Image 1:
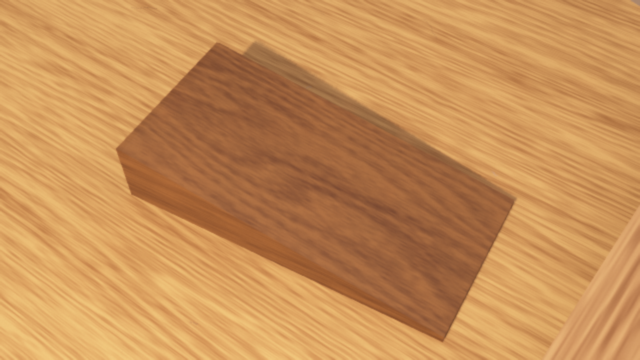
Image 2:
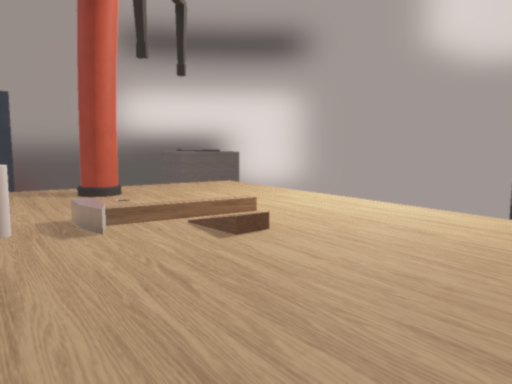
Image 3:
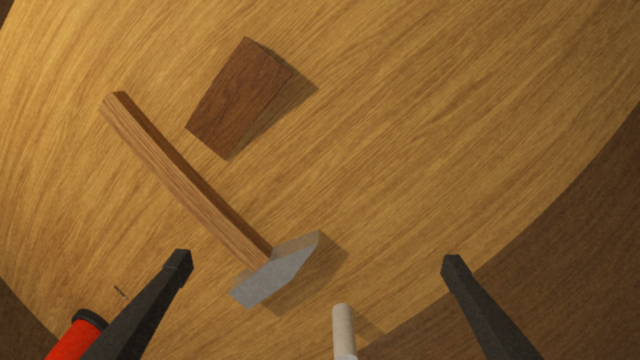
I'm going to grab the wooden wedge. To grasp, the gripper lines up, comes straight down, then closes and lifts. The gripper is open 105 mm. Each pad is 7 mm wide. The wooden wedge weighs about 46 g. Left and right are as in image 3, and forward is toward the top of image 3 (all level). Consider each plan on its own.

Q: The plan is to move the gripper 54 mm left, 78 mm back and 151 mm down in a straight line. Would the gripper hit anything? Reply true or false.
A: false

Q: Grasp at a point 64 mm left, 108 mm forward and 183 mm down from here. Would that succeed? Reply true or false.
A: false

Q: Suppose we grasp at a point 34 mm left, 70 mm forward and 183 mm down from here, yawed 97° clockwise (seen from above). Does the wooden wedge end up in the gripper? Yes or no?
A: No

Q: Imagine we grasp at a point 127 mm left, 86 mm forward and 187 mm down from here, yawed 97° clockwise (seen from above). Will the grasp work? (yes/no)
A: no

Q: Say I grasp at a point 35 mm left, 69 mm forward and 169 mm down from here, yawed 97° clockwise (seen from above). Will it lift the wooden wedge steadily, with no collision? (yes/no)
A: no

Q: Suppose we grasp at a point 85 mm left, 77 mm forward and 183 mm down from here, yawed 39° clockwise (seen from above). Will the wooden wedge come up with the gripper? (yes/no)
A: yes

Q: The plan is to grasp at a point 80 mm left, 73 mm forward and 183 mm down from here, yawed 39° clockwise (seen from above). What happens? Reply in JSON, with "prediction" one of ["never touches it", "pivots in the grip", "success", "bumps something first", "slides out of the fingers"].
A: {"prediction": "success"}

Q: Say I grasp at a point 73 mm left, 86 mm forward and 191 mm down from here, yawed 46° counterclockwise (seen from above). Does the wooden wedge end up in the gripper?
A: No.

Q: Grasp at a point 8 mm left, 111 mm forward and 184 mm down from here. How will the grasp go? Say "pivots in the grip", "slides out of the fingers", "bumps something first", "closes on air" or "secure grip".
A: bumps something first

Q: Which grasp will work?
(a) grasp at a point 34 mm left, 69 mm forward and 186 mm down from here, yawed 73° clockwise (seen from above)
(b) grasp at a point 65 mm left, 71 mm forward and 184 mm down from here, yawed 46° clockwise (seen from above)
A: (b)

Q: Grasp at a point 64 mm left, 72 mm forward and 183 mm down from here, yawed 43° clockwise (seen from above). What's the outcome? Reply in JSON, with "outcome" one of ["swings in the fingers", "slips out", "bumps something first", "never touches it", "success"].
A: {"outcome": "success"}
